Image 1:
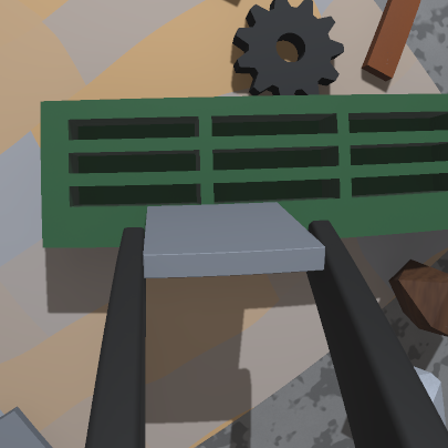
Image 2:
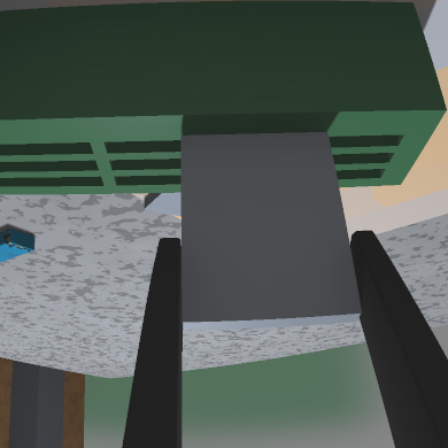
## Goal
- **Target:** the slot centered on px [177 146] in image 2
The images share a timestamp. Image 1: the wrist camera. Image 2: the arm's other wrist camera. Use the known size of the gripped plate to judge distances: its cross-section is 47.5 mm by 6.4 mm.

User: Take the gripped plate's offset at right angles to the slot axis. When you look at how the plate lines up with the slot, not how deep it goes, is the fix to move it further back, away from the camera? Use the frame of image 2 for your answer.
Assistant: Yes

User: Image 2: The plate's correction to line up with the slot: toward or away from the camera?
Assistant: Away

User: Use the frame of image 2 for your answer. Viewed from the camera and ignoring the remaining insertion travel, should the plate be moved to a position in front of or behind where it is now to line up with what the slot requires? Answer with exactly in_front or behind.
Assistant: behind

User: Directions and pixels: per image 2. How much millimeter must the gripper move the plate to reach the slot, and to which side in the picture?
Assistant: 25.4 mm to the left

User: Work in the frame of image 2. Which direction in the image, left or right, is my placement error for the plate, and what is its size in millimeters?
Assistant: Right, 25.4 mm

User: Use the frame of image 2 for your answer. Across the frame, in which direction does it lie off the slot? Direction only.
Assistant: right

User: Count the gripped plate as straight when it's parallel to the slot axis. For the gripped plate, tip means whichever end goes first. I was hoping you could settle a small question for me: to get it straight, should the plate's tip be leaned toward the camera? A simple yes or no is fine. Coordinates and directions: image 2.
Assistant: Yes

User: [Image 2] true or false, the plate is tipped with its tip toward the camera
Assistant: false
